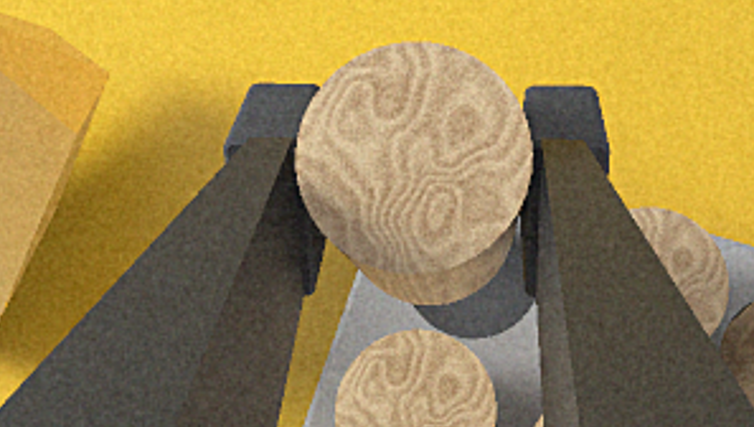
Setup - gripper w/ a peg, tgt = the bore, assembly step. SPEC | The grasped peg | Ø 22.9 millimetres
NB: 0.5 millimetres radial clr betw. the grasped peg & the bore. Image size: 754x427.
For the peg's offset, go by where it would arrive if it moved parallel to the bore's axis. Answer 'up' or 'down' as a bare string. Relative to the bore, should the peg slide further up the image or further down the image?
up
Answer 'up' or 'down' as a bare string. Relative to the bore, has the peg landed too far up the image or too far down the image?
down
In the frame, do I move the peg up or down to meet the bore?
up
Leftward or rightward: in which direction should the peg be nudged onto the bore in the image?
Rightward
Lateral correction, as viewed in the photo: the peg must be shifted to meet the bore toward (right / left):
Right
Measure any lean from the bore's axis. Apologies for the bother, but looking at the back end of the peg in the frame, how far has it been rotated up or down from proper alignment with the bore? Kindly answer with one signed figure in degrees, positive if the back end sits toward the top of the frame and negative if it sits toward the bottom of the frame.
-8°
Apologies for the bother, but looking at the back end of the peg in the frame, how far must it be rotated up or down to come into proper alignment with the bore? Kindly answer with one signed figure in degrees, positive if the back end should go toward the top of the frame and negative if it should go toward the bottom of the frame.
+8°
